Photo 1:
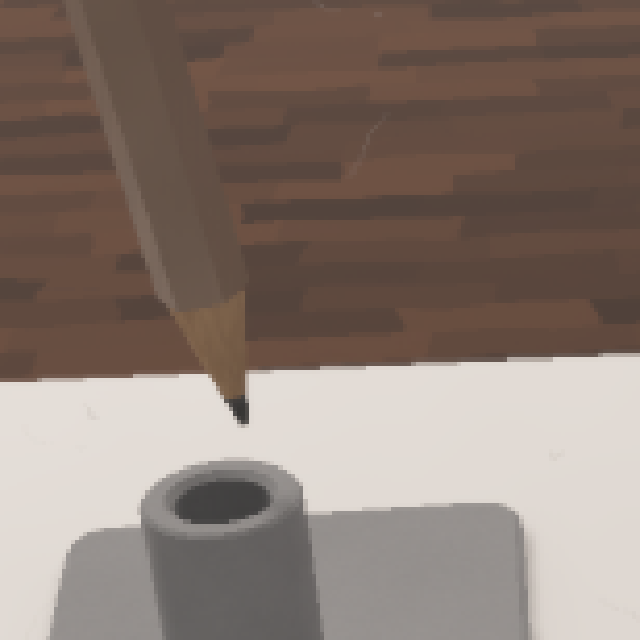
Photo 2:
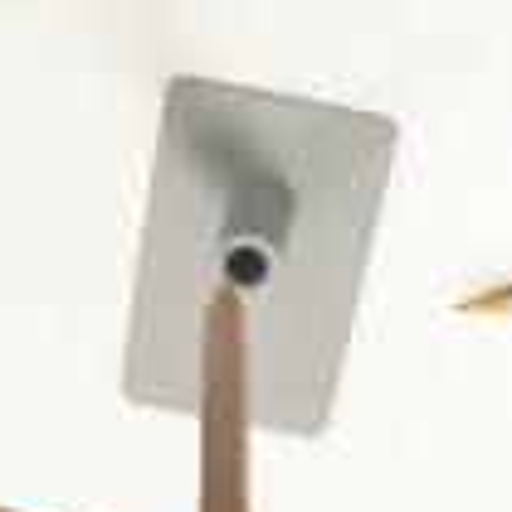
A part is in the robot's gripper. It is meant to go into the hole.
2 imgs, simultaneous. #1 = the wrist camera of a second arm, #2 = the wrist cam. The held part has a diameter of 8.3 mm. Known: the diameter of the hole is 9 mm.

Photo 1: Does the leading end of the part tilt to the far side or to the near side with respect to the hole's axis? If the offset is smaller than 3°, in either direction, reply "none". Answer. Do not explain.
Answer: none
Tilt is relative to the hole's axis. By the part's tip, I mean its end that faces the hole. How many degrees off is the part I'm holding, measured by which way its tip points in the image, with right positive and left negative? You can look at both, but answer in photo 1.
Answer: 7°
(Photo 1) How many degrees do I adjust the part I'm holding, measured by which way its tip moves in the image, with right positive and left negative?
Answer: -7°
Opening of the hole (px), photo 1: [221, 495]
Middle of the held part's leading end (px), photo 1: [244, 423]
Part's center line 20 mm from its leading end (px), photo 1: [182, 218]
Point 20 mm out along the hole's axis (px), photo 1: [188, 292]
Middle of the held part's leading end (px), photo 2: [226, 281]
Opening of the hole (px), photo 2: [245, 267]
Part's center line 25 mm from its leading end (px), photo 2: [225, 338]
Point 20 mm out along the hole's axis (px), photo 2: [232, 310]
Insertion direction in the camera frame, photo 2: [0.00, -0.57, 0.82]
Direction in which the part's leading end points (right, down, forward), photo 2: [-0.12, -0.57, 0.81]
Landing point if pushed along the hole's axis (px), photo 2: [230, 267]
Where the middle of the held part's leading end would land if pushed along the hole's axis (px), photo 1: [254, 490]
